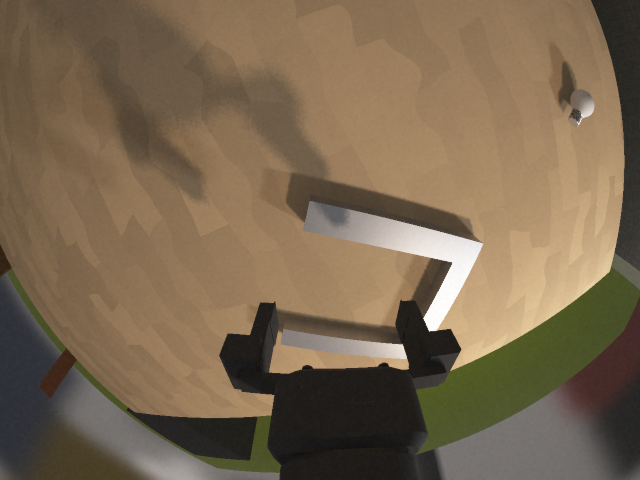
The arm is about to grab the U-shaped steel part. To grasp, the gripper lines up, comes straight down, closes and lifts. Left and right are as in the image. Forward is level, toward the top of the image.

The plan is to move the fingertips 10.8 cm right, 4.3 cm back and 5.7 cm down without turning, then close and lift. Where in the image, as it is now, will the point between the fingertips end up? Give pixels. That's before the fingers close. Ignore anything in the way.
(438, 303)

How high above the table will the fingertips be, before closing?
1.0 cm

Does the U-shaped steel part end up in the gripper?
No.

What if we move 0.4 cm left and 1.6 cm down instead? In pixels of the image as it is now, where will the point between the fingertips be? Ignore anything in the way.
(331, 299)
